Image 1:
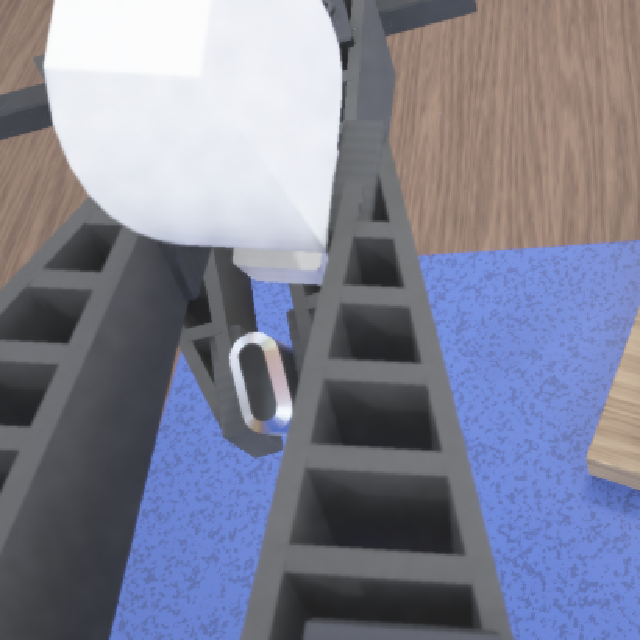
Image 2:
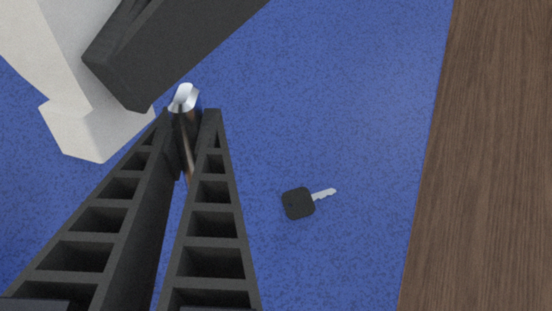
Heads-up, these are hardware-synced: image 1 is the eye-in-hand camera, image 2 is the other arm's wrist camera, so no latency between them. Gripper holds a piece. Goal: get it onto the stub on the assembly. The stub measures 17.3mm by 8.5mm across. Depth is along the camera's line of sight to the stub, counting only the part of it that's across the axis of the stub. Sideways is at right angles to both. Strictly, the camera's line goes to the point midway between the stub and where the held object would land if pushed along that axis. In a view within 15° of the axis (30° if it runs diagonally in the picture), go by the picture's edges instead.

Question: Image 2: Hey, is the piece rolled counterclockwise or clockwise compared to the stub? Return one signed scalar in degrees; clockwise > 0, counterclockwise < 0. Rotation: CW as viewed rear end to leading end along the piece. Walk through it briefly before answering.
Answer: Across its leading end, its midline runs from (81, 159) to (138, 112)
Matched to the stub, that would run from (95, 161) to (126, 111)
So it's rolled about 20° clockwise
Final answer: 20
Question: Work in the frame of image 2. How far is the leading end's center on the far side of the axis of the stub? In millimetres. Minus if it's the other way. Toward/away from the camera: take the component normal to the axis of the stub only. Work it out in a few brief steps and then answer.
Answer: Image 2: leading end at (112, 134), stub at (182, 93)
Image 1: leading end at (298, 218), stub at (257, 381)
Let g be the gap along the axis, d the offset away from image 2's camera, and s the offset to the right in image 2
s ≈ -22.4 mm
In image 2 it looks -8.2 mm out along the axis: 0.87 g + 0.5 d + 0.05 s = -8.2
In image 1 it looks 1.0 mm out along the axis: 0.26 g - 0.78 d + 0.57 s = 1.0
Solving: g = 1.7 mm, d = -17.1 mm
Final answer: -17.1
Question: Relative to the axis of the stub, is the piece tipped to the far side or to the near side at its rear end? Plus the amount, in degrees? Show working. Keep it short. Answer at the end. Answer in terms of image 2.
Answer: Leading end at (112, 134)
30 mm back along its center line: (66, 23)
If it were straight, that would be at (71, 23)
The difference has a component of 1.5 px to the far side
At about 1.61 px/mm, that's 1.5 / 1.61 = 0.9 mm
Its rear end leans asin(0.9 / 30) = 2° that way, so its leading end points to the near side
Final answer: 2° to the far side
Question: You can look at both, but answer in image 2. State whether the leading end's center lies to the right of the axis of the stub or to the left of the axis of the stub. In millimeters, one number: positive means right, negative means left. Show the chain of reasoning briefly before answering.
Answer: Leading end at (112, 134), stub at (182, 93)
Gap along the axis ≈ 1.6 mm
Pushed straight on, it lands at (114, 138)
Its miss has a component of 78.0 px left
Scale that way ≈ 3.48 px/mm
Offset = 78.0 / 3.48 = 22.4 mm
Final answer: -22.4
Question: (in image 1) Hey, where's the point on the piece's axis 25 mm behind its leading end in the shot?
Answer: (268, 177)
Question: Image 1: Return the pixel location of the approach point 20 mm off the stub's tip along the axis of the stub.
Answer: (221, 373)
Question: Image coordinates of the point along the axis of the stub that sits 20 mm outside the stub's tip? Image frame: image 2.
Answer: (171, 32)
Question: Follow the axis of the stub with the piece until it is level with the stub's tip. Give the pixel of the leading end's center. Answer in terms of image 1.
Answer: (300, 221)
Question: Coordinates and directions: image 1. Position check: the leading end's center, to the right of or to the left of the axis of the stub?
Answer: Right
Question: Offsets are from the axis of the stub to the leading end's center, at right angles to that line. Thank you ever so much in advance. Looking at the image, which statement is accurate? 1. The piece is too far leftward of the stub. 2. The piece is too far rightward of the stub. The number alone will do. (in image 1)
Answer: 2
